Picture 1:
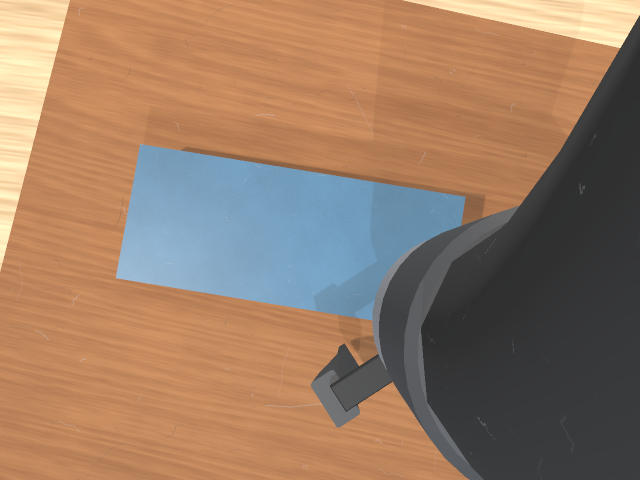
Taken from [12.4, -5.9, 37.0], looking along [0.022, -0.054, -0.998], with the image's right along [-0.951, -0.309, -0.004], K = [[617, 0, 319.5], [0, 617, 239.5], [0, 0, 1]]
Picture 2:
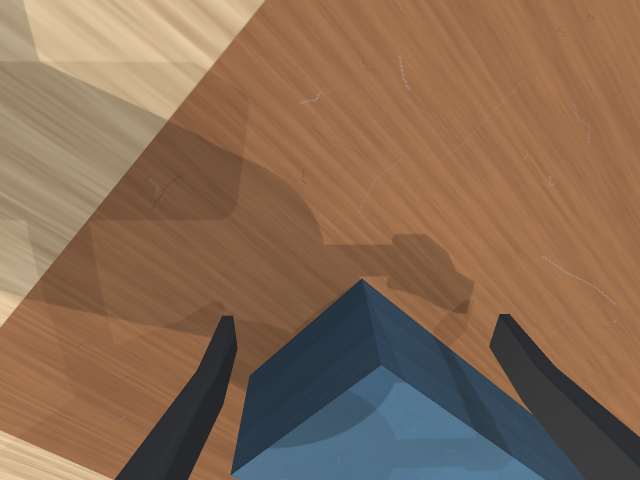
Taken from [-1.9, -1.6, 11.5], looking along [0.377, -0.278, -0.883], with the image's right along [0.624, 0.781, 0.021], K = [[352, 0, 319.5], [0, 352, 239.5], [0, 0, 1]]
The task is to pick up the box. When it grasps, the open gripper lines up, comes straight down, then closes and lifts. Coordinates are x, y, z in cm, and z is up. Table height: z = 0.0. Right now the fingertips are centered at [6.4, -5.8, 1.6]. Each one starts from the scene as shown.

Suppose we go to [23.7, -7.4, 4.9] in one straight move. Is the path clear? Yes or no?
No

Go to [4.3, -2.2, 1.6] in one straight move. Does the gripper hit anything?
No

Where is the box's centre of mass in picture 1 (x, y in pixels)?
[293, 239]

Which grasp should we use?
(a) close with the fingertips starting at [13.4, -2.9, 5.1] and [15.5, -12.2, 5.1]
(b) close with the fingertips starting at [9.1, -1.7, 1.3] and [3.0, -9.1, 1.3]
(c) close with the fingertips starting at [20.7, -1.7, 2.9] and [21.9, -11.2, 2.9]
(c)

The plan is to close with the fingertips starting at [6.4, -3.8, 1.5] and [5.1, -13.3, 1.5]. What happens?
It slips out as the fingers close.

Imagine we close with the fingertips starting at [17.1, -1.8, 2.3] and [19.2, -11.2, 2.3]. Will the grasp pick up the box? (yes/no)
yes

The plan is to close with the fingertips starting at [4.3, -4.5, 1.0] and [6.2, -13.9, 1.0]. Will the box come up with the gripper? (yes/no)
no

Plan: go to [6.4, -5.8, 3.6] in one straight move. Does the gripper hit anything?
No

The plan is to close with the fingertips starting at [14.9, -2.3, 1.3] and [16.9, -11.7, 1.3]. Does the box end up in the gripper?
Yes

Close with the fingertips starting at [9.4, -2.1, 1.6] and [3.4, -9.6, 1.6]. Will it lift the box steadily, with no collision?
No.

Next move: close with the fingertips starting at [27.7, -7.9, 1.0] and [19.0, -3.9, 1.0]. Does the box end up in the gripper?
No.

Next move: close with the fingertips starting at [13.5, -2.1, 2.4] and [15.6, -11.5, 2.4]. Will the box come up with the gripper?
Yes.
